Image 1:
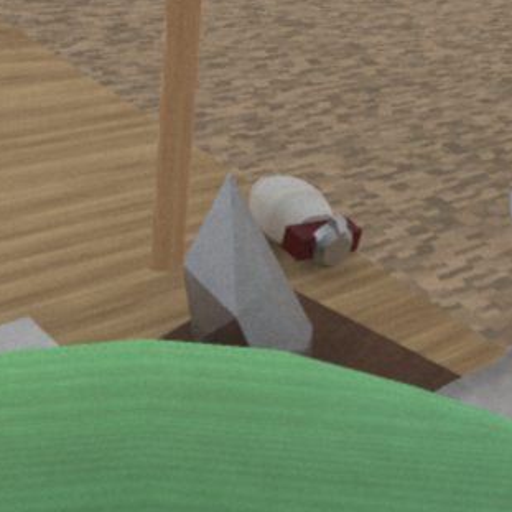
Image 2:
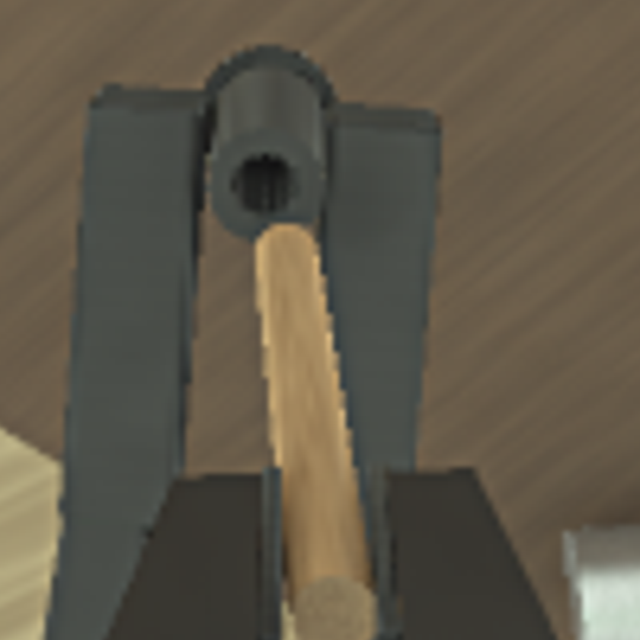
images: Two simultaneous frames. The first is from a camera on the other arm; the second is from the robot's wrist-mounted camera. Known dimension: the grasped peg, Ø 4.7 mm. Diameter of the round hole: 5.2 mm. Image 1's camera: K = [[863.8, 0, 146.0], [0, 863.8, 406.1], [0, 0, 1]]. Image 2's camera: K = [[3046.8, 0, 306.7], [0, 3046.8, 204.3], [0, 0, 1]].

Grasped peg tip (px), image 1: (166, 270)
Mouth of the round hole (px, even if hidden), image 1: (150, 411)
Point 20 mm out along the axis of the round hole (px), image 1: (154, 272)
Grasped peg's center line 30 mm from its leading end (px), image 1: (181, 38)
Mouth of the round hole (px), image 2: (265, 186)
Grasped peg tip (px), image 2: (286, 253)
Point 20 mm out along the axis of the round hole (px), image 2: (263, 253)
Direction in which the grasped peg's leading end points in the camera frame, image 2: [-0.04, -0.26, 0.97]
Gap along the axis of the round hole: 20.3 mm
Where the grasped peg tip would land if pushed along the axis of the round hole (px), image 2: (287, 185)
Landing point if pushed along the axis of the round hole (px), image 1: (162, 411)
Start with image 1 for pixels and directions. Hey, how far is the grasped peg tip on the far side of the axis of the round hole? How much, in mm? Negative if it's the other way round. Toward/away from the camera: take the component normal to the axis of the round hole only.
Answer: 0.2
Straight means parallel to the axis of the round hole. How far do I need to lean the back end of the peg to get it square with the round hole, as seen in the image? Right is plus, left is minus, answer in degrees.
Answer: -2°
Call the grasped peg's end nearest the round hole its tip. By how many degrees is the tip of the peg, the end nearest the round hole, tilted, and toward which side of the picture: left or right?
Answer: 2° to the left
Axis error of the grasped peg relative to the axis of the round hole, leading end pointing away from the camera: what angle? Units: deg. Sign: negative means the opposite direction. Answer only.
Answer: 0
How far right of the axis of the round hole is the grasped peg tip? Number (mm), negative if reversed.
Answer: 1.7
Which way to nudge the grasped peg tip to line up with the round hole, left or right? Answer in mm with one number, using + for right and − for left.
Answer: -1.7
